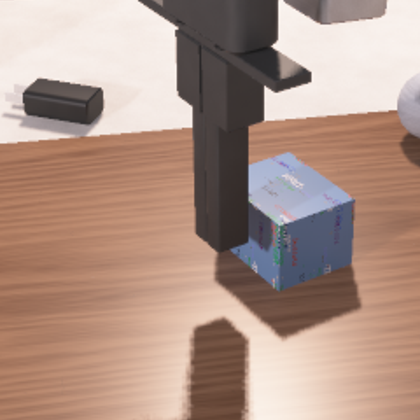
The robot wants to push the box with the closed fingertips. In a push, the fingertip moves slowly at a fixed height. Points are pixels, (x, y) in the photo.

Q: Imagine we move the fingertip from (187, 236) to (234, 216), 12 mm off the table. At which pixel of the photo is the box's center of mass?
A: (284, 219)

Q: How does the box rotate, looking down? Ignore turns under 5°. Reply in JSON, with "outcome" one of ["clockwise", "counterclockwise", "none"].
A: {"outcome": "clockwise"}
